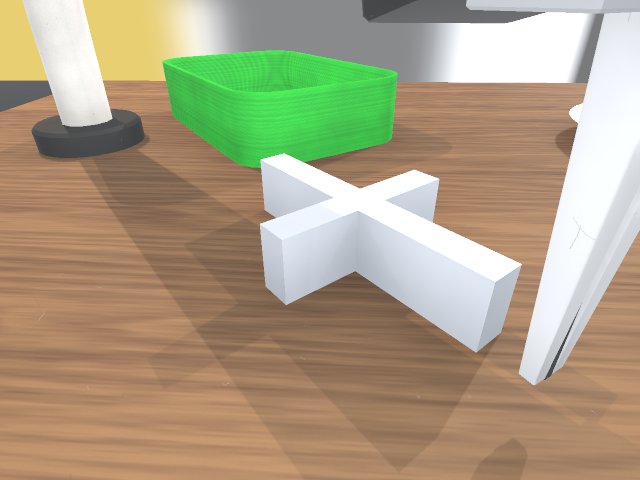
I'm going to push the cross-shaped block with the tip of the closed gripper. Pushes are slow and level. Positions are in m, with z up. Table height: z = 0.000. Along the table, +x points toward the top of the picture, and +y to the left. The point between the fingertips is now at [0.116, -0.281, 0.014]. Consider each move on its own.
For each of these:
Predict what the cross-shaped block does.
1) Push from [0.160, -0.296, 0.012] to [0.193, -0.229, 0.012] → It slides, and turns clockwise by about 20° (seen from above).
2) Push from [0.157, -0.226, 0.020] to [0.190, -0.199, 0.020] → It slides, and turns clockwise by about 15° (seen from above).
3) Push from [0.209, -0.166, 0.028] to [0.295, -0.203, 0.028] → It slides, and turns clockwise by about 20° (seen from above).
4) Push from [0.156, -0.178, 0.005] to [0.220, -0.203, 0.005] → It slides, and turns clockwise by about 35° (seen from above).
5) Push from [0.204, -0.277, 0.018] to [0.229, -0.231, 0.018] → It slides, and turns counterclockwise by about 25° (seen from above).
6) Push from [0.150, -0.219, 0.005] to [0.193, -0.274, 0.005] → It slides, and turns counterclockwise by about 35° (seen from above).
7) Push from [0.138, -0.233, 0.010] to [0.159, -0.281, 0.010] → It slides, and turns counterclockwise by about 20° (seen from above).
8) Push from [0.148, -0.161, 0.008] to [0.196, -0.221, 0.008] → It slides along with almost no turn.
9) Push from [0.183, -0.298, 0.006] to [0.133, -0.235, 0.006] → It slides, and turns clockwise by about 35° (seen from above).
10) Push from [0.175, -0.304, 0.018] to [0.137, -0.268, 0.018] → It slides, and turns clockwise by about 15° (seen from above).
